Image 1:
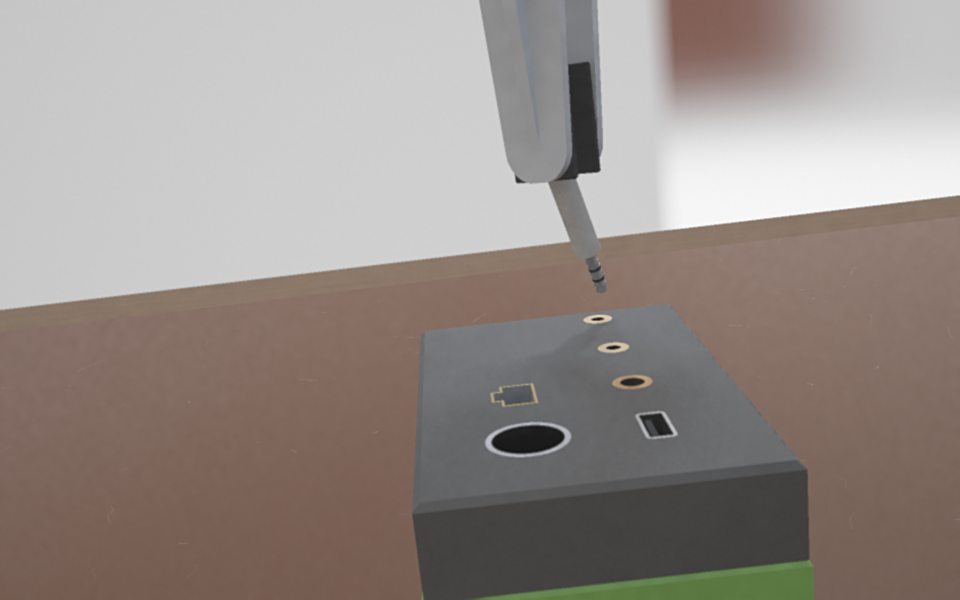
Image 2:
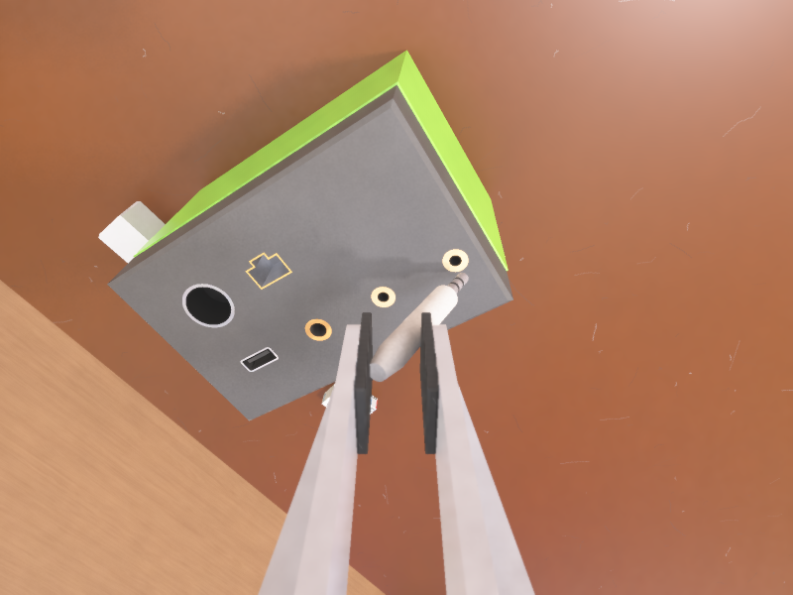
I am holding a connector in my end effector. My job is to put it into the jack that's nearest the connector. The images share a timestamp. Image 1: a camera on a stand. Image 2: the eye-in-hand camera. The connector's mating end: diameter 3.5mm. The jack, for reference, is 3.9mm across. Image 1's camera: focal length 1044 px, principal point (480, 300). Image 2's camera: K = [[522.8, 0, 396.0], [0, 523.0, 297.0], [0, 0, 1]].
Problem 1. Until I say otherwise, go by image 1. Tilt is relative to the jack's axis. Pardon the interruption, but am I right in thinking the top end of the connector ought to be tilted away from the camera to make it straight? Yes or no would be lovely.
Yes
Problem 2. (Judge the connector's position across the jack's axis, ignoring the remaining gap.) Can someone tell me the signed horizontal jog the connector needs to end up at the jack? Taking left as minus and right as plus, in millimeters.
-2.0 mm
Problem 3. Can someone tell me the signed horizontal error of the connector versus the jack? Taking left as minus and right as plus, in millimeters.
+2.0 mm
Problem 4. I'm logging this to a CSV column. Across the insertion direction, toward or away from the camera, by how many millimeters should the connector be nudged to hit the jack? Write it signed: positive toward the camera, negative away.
1.4
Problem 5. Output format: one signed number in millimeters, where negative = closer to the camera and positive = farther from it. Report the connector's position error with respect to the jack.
1.4
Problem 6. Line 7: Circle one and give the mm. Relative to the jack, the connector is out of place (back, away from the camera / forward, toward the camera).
Back, away from the camera, 1.4 mm
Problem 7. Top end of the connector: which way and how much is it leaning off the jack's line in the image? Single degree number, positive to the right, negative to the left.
-13°
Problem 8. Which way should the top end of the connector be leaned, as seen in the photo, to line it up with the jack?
Right
